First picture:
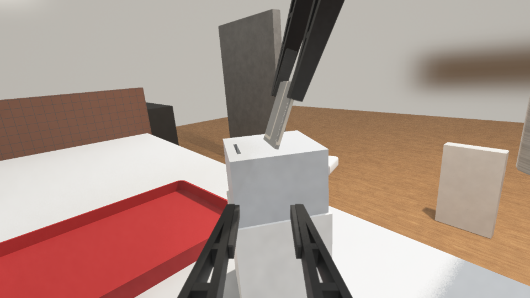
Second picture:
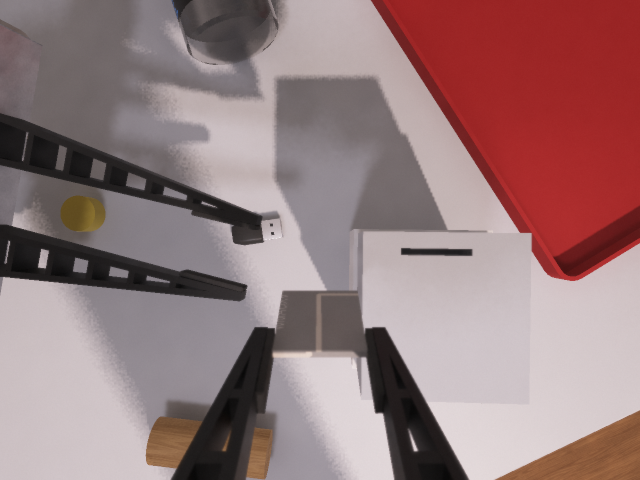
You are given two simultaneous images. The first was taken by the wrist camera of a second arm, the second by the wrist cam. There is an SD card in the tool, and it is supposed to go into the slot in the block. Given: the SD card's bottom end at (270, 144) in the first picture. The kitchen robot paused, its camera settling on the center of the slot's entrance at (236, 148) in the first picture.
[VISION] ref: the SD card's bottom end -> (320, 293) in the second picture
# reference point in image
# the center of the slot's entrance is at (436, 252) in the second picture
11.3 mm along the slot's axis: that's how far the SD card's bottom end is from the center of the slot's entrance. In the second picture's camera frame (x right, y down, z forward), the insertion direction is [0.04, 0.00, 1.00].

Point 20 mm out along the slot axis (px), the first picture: (233, 117)
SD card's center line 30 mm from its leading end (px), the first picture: (288, 85)
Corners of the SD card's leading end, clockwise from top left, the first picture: (263, 139), (266, 140), (278, 149), (274, 148)
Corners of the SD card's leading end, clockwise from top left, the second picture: (282, 290), (357, 290), (357, 296), (282, 296)
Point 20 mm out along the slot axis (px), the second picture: (451, 254)
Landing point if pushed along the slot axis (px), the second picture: (321, 289)
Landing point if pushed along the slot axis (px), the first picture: (271, 165)

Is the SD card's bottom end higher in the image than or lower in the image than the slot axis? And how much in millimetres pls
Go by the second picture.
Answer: Lower, 12.9 mm

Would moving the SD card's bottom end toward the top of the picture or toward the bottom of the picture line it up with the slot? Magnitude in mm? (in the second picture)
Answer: Up, 12.9 mm

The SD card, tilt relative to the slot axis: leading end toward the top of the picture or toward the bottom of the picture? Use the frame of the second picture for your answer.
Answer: Up

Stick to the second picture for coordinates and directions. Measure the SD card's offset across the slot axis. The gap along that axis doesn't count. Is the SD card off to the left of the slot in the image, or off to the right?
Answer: It's off to the left.

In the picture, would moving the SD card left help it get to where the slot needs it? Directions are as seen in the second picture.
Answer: No

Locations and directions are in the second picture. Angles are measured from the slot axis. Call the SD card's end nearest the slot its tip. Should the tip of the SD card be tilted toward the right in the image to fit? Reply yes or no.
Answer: yes

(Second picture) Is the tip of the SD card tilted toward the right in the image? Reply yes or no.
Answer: no

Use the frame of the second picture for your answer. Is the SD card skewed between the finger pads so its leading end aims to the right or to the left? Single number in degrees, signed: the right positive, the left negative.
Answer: 0

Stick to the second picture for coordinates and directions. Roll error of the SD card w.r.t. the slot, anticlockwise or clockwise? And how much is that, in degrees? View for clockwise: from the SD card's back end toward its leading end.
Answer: 0 deg

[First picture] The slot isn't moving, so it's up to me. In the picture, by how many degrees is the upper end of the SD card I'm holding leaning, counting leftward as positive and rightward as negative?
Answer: -21°

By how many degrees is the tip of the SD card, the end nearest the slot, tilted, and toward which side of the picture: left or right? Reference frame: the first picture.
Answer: 21° to the left
